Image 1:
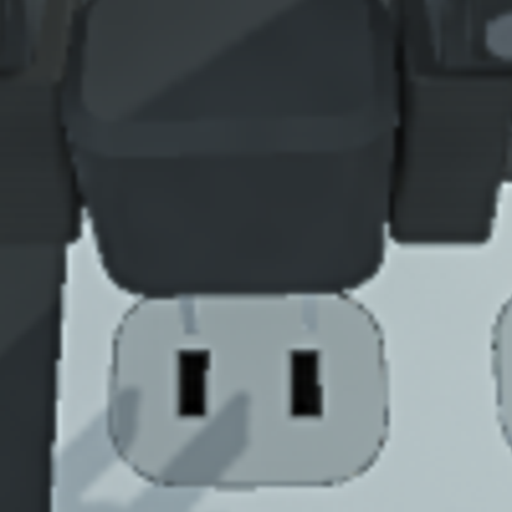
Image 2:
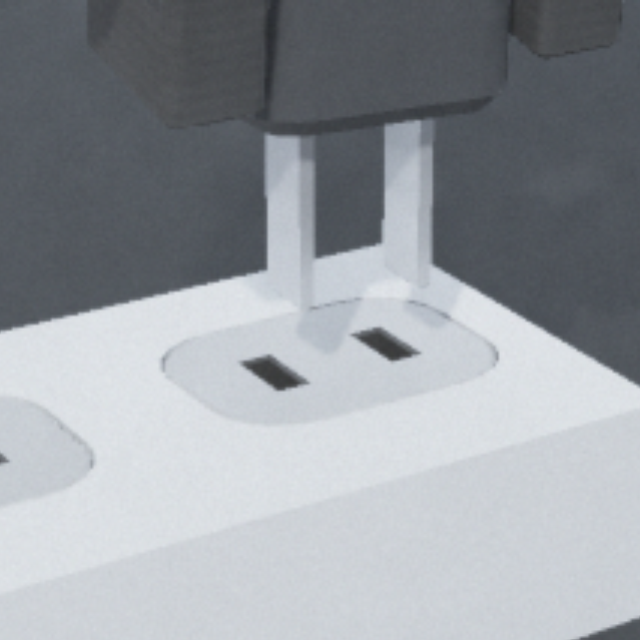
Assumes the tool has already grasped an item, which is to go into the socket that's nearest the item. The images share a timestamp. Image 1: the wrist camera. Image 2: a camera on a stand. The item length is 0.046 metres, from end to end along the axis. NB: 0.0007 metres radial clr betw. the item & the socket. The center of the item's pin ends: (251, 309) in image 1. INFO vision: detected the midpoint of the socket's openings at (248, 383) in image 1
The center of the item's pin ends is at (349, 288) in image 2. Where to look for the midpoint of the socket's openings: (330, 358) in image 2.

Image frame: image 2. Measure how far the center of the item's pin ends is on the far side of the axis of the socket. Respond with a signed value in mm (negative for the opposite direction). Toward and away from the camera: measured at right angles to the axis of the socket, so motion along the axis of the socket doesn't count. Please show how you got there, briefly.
Image 2: tip at (349, 288), socket at (330, 358)
Image 1: tip at (251, 309), socket at (248, 383)
Let g be the gap along the axis, d the offset away from image 2's camera, and s the offset to the right in image 2
s ≈ 2.2 mm
In image 2 it looks 6.5 mm out along the axis: 0.92 g + 0.4 d = 6.5
In image 1 it looks 8.2 mm out along the axis: 0.39 g - 0.82 d + 0.42 s = 8.2
Solving: g = 9.1 mm, d = -4.6 mm
Answer: -4.6
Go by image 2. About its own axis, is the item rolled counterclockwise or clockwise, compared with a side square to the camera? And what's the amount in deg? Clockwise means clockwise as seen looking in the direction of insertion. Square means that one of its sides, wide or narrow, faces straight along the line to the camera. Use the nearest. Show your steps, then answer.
Across its tip, its midline runs from (283, 301) to (413, 277)
Square to the camera, that would run from (274, 286) to (423, 290)
So it's rolled about 30° counterclockwise
Answer: 30° counterclockwise
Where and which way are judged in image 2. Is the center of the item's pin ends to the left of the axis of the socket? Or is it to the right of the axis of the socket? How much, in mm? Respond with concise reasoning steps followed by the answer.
Tip at (349, 288), socket at (330, 358)
Gap along the axis ≈ 9.1 mm
Pushed straight in, it lands at (354, 375)
Its miss has a component of 22.7 px right
Scale that way ≈ 10.19 px/mm
Offset = 22.7 / 10.19 = 2.2 mm
Answer: 2.2 mm right
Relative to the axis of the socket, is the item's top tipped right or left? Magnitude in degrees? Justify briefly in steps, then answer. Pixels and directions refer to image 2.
Tip at (349, 288)
20 mm back along its center line: (350, 82)
If it were straight, that would be at (338, 83)
The difference has a component of 12.2 px right
At about 10.98 px/mm, that's 12.2 / 10.98 = 1.1 mm
Its top leans asin(1.1 / 20) = 3° that way, so its tip points left
Answer: 3° right
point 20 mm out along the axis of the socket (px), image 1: (250, 307)
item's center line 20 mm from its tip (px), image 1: (242, 215)
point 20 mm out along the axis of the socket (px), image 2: (318, 163)
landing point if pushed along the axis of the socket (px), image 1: (250, 343)
